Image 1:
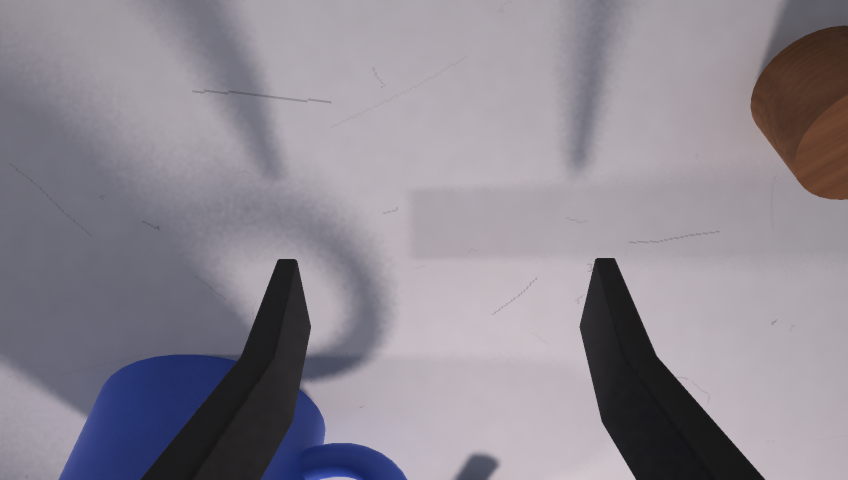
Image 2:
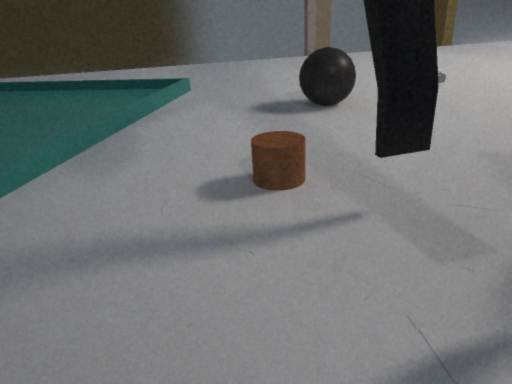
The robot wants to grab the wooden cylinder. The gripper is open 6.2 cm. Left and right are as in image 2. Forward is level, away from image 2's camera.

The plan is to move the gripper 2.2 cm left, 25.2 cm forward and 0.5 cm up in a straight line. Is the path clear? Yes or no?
No
